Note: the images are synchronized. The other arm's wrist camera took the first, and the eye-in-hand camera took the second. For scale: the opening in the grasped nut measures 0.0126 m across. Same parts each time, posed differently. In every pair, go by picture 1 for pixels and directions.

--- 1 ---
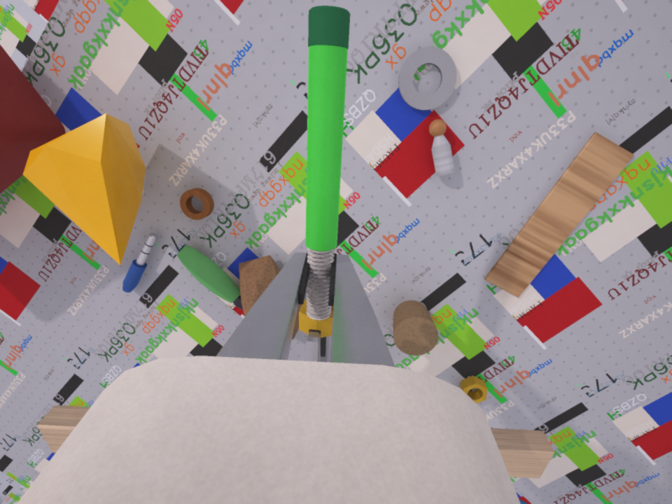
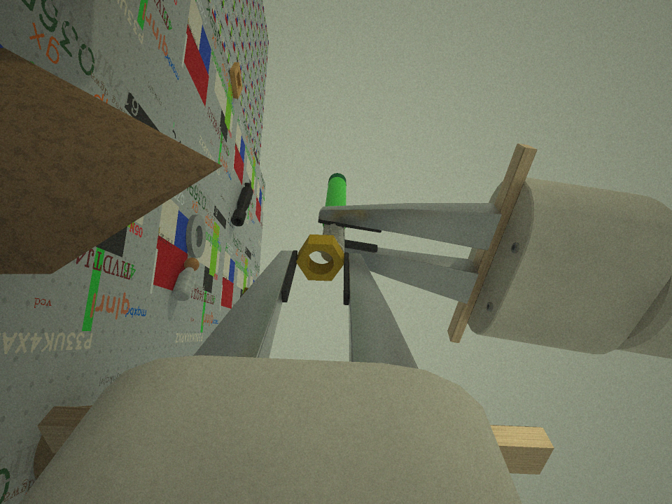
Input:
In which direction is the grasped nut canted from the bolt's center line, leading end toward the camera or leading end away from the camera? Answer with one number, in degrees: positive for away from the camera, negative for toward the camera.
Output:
0
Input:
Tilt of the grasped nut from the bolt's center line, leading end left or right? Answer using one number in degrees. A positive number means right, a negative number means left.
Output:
0

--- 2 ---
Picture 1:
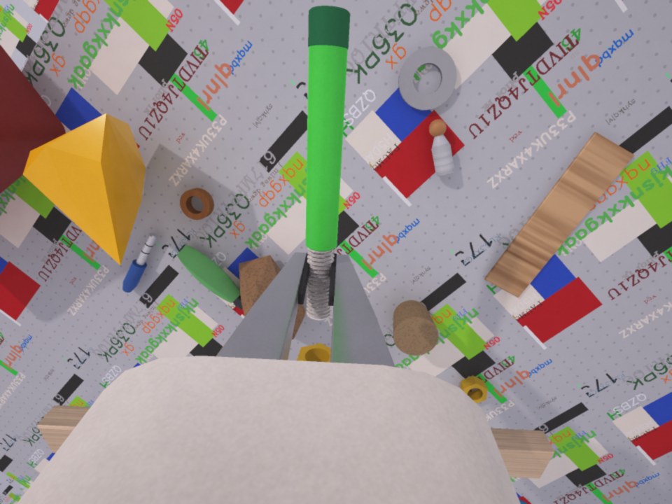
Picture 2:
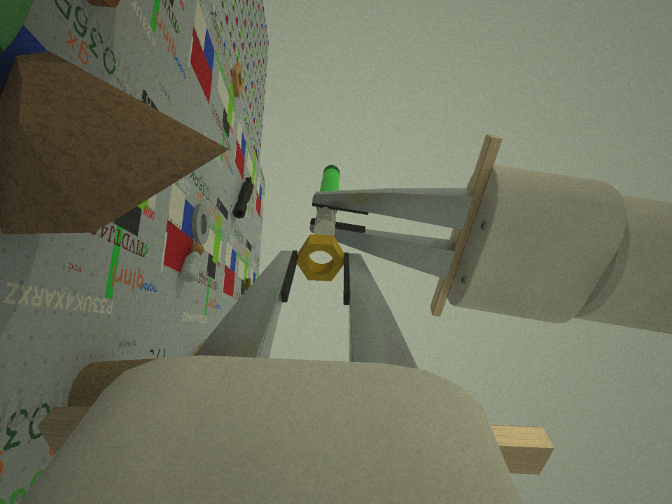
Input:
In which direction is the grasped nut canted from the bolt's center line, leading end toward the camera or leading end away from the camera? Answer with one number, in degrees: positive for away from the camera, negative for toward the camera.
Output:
0
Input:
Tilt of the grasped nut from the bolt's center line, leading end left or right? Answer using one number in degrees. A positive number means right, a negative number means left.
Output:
0
